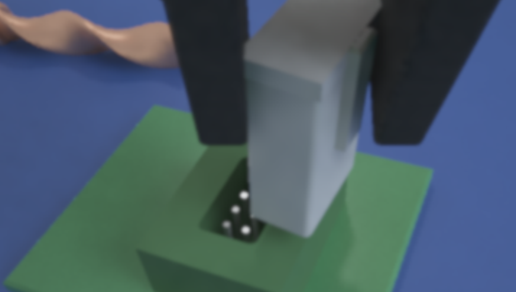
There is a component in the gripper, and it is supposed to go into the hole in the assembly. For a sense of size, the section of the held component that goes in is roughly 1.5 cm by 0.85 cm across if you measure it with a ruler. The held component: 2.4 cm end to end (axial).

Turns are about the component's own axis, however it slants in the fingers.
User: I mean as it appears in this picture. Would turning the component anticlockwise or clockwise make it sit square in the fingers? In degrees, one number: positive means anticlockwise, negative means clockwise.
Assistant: 28
